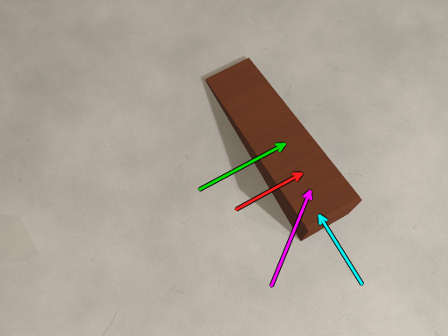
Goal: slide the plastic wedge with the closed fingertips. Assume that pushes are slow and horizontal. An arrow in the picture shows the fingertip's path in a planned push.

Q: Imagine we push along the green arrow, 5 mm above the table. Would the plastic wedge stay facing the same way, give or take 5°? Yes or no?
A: No
